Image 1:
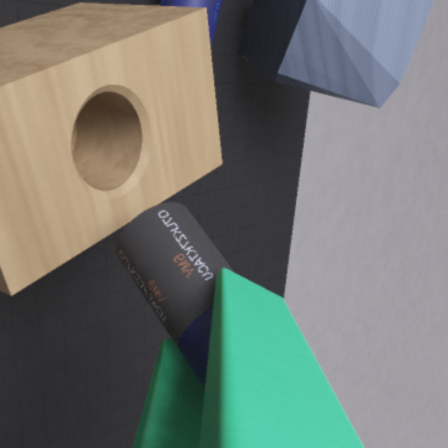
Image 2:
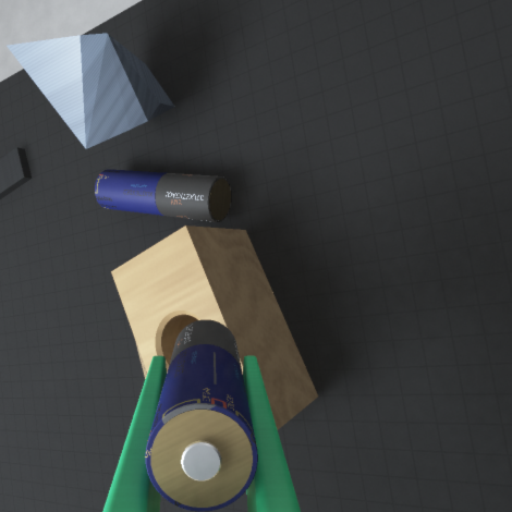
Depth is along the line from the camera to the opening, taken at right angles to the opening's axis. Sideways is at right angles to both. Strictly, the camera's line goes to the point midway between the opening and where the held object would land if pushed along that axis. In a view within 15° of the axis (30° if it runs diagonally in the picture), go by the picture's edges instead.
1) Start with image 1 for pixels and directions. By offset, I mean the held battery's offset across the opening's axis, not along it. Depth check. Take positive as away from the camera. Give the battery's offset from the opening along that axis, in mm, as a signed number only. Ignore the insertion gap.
+5.4

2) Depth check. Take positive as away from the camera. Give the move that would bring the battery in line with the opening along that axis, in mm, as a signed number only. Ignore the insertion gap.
-5.4

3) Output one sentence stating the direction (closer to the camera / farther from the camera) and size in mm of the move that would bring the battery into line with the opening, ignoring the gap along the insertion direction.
Move it 5.4 mm closer to the camera.

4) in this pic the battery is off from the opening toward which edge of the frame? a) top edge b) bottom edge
b

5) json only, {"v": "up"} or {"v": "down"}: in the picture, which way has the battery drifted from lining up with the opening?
{"v": "down"}

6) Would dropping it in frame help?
No

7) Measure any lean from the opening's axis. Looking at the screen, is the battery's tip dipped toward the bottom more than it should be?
No

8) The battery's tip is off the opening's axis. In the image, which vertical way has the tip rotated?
Up
